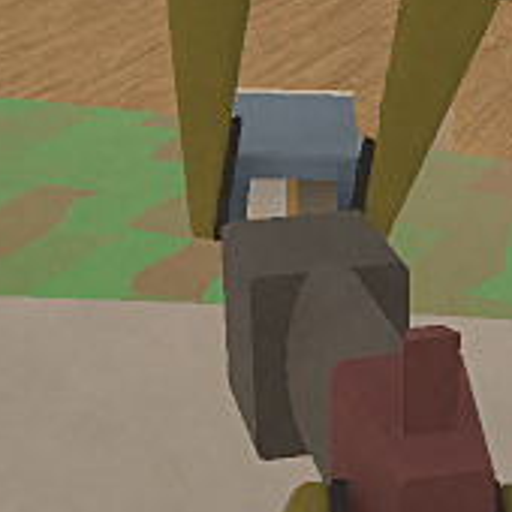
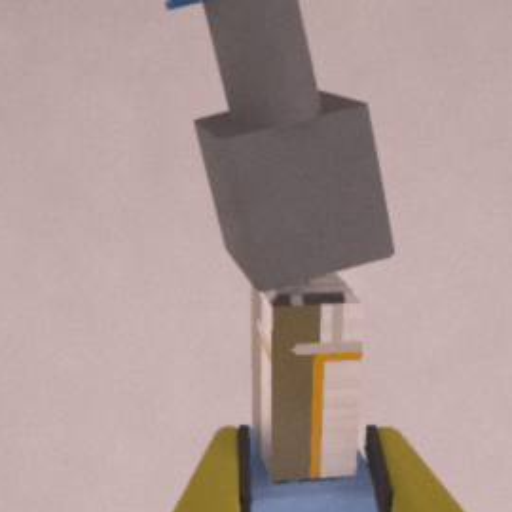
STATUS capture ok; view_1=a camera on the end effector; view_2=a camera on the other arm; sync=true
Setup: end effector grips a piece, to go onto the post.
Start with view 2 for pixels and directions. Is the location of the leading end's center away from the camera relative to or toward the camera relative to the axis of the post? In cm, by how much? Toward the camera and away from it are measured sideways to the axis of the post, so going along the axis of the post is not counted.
toward, 0.25 cm
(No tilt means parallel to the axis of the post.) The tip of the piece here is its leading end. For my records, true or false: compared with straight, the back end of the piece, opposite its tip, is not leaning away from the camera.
True
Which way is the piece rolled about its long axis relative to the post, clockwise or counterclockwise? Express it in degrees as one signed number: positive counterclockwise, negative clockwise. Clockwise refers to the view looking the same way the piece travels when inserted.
3
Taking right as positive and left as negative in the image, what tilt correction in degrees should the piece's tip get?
-12°
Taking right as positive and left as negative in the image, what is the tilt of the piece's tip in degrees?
12°
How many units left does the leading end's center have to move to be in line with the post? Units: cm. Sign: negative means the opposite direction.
0.00
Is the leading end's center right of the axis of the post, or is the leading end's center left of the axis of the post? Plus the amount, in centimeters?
0.00 cm
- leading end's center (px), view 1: (295, 300)
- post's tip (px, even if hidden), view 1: (290, 304)
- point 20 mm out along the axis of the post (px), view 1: (289, 369)
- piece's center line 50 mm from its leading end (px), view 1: (406, 492)
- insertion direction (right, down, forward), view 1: [-0.01, -0.52, 0.86]
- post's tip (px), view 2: (304, 278)
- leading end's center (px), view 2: (304, 251)
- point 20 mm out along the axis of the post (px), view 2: (306, 136)
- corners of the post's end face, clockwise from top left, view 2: (259, 266), (327, 263), (354, 292), (278, 296)
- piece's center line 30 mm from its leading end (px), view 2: (256, 33)
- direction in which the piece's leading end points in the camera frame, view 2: [0.23, 0.85, 0.48]
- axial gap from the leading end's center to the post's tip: 0.45 cm
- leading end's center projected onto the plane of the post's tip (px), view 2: (304, 283)
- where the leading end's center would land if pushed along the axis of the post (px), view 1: (295, 287)
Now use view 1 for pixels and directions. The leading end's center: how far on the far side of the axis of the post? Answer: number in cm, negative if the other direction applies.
-0.24
